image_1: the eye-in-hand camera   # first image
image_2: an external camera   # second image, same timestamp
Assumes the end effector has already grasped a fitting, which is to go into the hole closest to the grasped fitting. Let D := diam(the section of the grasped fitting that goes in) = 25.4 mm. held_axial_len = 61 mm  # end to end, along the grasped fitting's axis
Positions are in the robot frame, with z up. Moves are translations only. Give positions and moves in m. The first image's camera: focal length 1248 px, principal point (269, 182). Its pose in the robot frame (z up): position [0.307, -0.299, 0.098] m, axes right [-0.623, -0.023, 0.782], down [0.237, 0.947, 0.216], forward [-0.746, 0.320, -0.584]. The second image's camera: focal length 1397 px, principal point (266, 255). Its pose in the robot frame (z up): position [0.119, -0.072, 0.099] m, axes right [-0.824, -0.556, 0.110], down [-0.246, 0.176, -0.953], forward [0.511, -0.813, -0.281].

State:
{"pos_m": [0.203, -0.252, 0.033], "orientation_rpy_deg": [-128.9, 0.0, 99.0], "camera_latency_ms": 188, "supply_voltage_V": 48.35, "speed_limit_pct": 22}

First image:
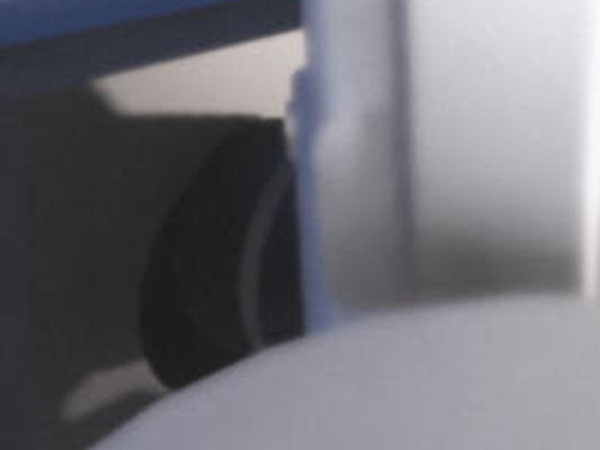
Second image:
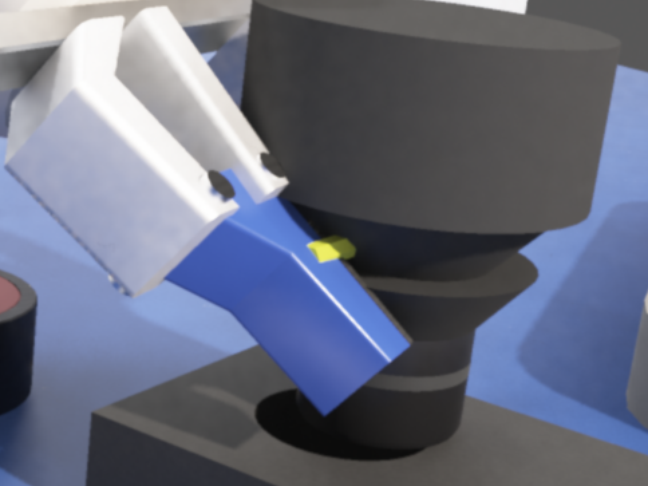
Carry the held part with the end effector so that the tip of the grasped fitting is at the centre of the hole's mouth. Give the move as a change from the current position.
[0.003, 0.005, -0.001]
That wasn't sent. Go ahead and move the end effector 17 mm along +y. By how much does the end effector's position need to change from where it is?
[0.000, 0.017, 0.000]
